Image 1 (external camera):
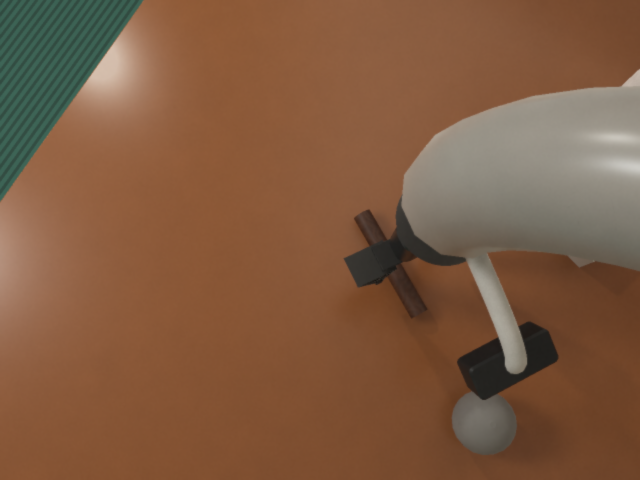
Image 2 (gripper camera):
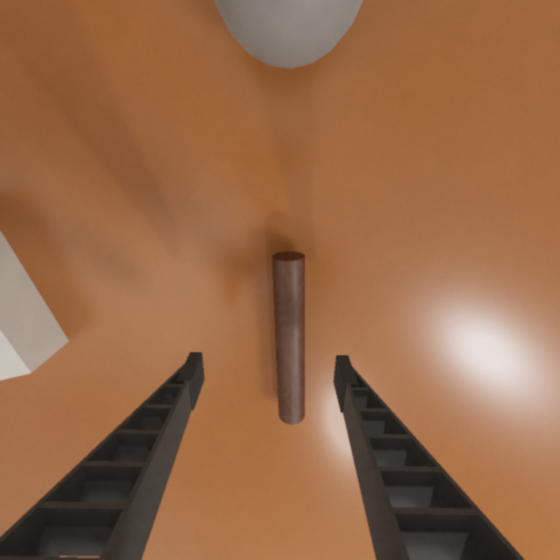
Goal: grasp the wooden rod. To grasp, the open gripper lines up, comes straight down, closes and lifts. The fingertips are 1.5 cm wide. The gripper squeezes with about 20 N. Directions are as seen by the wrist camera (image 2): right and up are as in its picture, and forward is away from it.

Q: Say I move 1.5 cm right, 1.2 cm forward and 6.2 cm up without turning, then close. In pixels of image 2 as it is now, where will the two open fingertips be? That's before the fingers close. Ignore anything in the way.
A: [235, 251] and [357, 253]

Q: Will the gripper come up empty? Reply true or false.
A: false
